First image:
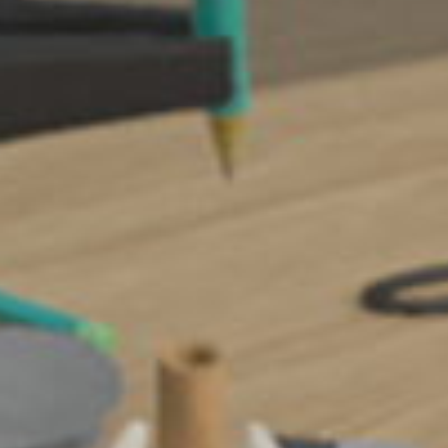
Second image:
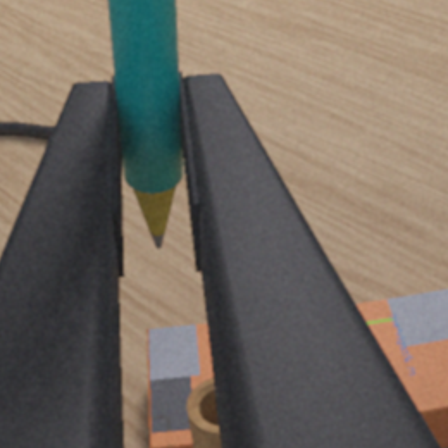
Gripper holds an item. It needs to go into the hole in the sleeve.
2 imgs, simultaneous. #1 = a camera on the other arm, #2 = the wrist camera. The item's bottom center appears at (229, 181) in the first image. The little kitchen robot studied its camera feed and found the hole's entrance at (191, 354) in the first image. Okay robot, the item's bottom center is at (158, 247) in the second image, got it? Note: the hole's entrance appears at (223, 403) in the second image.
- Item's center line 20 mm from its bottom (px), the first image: (223, 100)
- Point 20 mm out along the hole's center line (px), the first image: (192, 278)
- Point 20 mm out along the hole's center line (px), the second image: (217, 343)
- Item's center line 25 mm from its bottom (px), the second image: (151, 144)
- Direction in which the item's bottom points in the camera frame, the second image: [0.03, 0.85, 0.53]
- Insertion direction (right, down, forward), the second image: [0.10, 0.88, 0.46]
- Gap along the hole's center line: 41 mm
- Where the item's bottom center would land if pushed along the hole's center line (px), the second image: (180, 383)
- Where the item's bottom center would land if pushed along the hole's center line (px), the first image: (224, 338)
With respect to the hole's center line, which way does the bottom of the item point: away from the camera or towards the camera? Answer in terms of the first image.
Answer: Away
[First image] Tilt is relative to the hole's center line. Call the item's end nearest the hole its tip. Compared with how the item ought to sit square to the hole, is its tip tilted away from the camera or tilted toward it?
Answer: Away from the camera
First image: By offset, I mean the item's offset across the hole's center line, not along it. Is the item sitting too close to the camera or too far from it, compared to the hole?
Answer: Too far
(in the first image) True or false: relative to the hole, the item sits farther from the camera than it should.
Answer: True
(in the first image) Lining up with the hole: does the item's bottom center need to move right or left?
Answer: Left
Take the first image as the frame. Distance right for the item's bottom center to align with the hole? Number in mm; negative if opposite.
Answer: -8
